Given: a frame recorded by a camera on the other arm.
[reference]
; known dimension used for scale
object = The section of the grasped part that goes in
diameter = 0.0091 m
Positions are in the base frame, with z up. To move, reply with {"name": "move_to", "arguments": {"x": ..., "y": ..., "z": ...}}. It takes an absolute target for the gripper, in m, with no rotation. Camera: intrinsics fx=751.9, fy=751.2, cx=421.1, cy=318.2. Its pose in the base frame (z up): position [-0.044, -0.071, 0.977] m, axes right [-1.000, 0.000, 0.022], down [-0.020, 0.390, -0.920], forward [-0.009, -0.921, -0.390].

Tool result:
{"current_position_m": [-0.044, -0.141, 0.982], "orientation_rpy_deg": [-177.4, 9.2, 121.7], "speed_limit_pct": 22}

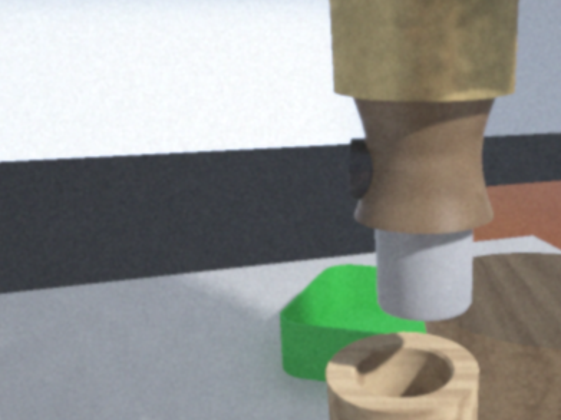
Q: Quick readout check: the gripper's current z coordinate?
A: 0.982 m
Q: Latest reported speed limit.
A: 22%
